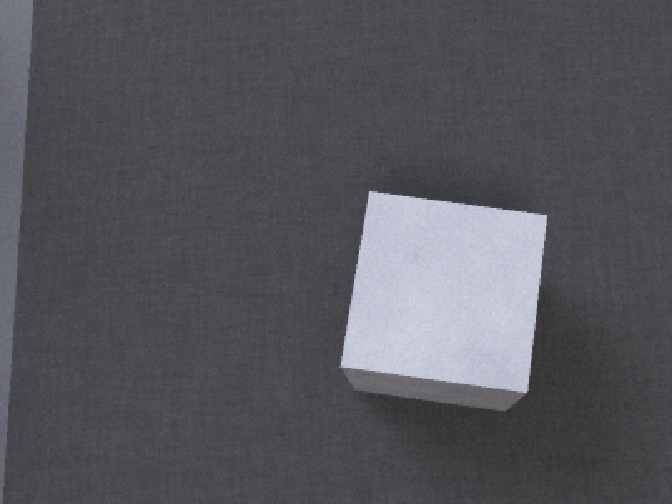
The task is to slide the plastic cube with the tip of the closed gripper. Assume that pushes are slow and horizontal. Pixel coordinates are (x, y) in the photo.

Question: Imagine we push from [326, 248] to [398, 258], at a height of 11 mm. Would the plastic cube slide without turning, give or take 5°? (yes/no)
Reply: no
